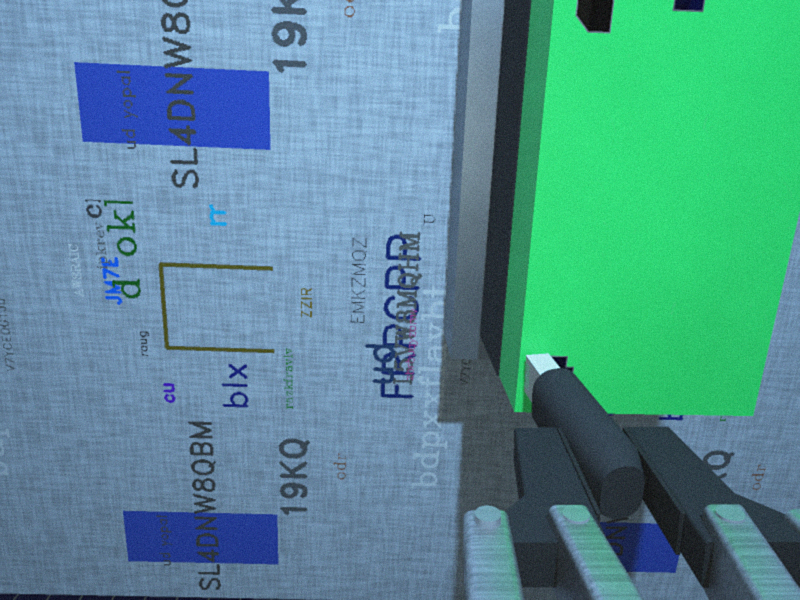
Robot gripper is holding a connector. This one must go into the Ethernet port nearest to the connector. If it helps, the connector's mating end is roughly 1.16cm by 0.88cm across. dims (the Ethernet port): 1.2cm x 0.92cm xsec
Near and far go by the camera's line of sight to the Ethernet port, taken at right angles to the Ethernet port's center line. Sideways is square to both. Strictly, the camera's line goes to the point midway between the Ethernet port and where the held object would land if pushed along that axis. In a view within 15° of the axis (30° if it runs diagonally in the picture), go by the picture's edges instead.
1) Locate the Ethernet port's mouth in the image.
x=552, y=375
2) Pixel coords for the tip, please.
x=535, y=372
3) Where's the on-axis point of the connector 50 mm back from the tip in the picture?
x=611, y=478
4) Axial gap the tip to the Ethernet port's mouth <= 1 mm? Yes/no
yes
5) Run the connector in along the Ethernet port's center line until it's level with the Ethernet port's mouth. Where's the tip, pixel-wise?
x=535, y=370
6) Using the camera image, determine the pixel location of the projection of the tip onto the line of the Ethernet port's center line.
x=553, y=376
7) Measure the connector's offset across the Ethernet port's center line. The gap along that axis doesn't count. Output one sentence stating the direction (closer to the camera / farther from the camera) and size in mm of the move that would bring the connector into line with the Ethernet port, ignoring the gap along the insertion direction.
Move it 4.1 mm farther from the camera.
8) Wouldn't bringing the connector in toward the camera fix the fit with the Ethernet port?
No
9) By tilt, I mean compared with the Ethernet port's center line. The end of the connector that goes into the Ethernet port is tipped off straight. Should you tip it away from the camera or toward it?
away
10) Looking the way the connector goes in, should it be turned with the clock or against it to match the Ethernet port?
With it
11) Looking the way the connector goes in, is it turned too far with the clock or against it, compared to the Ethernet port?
Against it
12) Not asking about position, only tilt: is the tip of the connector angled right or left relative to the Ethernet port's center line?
left
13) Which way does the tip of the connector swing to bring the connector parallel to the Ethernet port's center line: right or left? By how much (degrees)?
right, 3°
